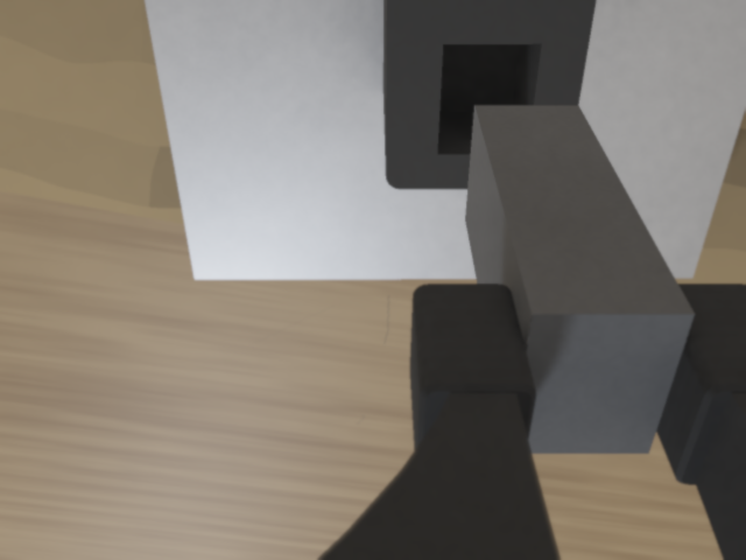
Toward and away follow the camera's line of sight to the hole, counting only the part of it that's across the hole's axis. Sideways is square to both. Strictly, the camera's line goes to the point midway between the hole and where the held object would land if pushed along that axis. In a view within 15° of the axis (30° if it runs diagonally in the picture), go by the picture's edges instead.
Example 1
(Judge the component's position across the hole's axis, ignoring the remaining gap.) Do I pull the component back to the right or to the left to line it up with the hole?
left
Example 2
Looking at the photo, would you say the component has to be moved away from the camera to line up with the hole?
Yes
